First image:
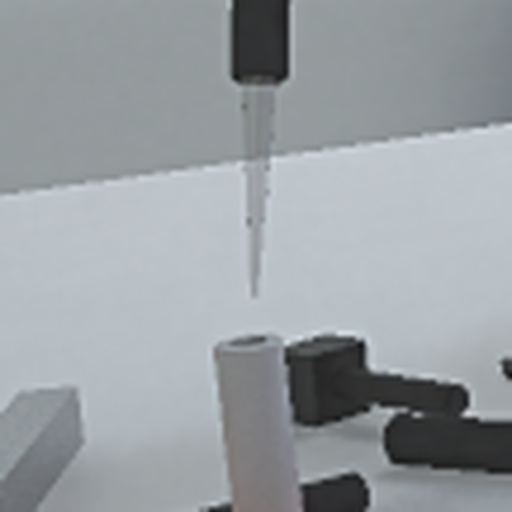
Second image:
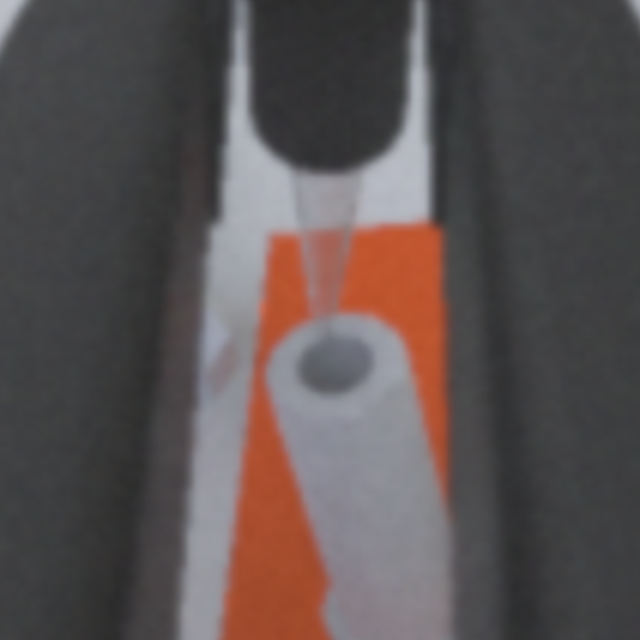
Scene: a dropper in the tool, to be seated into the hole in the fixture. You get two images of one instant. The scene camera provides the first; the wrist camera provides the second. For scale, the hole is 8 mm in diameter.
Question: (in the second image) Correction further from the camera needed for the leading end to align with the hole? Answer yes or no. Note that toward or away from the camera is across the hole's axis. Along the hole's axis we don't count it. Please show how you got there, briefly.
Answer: The second image: leading end at (323, 332), hole at (335, 364)
The first image: leading end at (254, 295), hole at (247, 341)
Let g be the gap along the axis, d the offset away from the second image's camera, and s the offset to the right in the second image
s ≈ -0.3 mm
In the second image it looks 3.3 mm out along the axis: 0.65 g + 0.76 d = 3.3
In the first image it looks 9.4 mm out along the axis: 0.98 g - 0.16 d + 0.14 s = 9.4
Solving: g = 9.1 mm, d = -3.4 mm
So: Yes

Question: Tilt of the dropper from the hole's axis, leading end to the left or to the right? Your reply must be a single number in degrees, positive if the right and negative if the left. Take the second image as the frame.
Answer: -6

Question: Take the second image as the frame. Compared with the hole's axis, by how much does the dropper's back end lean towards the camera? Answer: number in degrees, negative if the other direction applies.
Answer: 19
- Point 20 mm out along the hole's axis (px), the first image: (236, 246)
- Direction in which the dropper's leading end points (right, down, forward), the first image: [0.01, 0.97, -0.23]
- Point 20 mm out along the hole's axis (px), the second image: (299, 235)
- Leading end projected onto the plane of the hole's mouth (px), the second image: (339, 389)
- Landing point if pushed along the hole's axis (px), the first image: (259, 338)
